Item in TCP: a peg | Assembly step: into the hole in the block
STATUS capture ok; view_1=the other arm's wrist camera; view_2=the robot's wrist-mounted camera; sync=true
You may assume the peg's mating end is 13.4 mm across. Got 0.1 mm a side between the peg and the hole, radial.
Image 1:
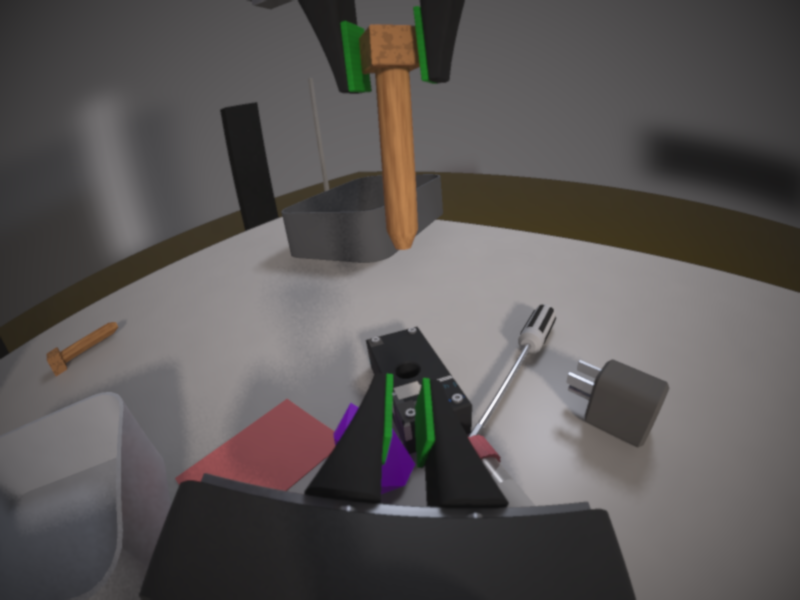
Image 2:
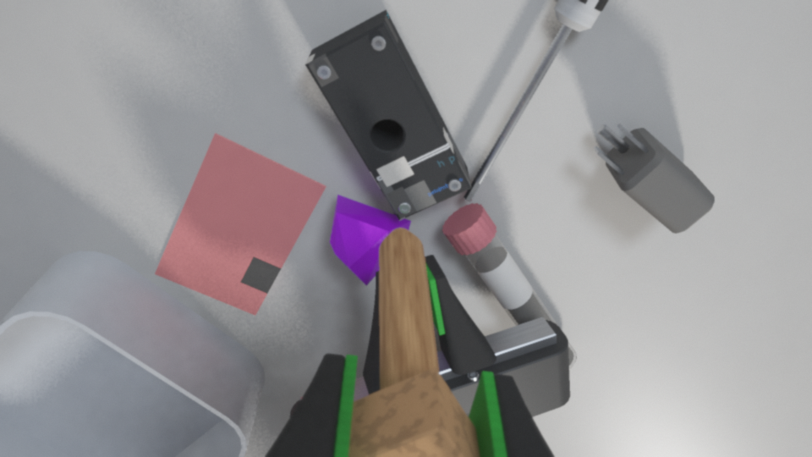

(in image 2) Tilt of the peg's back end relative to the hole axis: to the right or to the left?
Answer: right
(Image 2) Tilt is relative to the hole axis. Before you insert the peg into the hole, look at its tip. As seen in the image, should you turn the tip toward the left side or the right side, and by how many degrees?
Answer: The right side, 2 degrees
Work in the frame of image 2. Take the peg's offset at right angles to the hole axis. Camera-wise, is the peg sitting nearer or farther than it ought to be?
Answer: farther
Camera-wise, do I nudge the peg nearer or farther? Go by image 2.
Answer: nearer
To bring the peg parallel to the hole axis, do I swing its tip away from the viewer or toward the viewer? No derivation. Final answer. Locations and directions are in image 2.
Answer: toward
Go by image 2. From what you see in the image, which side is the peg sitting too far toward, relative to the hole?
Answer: The right
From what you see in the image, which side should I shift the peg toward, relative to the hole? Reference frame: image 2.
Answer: The left
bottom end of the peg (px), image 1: [403, 247]
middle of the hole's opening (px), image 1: [407, 369]
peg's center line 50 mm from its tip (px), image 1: [395, 129]
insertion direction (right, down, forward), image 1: [0.11, 0.87, 0.47]
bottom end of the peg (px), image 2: [400, 237]
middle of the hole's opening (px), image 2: [387, 135]
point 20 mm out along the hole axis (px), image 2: [385, 156]
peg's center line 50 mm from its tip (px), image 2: [407, 340]
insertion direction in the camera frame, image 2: [0.00, -0.51, 0.86]
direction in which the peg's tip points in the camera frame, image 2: [-0.04, -0.48, 0.87]
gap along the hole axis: 71.3 mm
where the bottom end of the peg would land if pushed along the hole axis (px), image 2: [401, 145]
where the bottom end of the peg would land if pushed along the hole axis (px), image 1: [416, 375]
